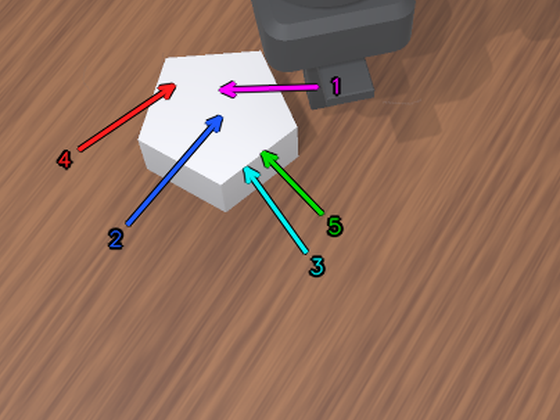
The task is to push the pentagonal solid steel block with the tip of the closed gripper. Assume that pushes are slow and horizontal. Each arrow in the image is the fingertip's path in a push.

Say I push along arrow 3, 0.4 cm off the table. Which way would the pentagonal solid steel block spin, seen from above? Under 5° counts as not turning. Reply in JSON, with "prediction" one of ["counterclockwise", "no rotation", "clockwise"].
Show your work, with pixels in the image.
The push goes from [305, 251] to [246, 169].
In the image, it goes mostly up.
The center of mass is at [219, 126]. Projected to the push's height, it's at [220, 136].
The push's line passes through the center of mass.
Pushing up, through the center of mass, slides it with almost no turn.
Answer: {"prediction": "no rotation"}
